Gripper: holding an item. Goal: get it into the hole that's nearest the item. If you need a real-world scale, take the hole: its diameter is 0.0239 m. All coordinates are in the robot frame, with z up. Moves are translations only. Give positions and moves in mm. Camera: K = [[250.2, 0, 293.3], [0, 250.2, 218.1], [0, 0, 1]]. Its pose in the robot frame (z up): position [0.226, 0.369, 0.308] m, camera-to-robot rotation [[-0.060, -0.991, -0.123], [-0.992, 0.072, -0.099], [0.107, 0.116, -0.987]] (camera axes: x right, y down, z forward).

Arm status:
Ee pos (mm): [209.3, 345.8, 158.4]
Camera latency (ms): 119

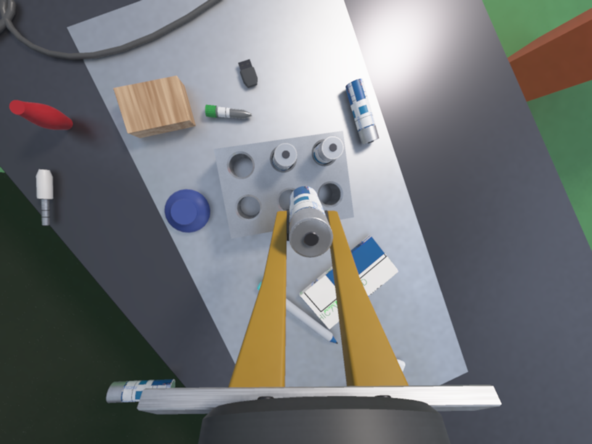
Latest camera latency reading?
119 ms

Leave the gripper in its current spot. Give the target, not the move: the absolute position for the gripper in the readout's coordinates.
[209.3, 345.8, 158.4]

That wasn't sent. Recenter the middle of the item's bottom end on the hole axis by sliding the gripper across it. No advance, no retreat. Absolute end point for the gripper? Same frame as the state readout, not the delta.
[205.0, 349.0, 158.4]
